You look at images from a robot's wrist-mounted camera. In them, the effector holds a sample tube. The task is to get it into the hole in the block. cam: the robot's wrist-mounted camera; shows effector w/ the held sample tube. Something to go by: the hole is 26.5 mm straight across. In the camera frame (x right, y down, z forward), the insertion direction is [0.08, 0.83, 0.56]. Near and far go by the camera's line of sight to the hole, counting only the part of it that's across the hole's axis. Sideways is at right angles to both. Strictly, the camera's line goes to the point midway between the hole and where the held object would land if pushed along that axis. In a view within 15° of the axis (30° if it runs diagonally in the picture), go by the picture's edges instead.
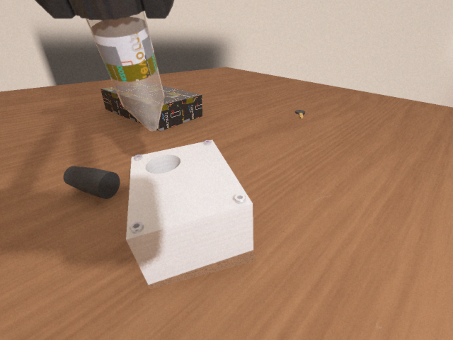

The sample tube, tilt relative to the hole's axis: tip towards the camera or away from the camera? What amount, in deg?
Away, 18 deg
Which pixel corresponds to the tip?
(152, 128)
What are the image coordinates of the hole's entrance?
(163, 163)
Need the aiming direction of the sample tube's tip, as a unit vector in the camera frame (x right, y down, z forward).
[0.00, 0.63, 0.78]
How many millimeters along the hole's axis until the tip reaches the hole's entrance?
29 mm
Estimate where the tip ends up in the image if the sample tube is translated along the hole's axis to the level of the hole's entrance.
(162, 163)
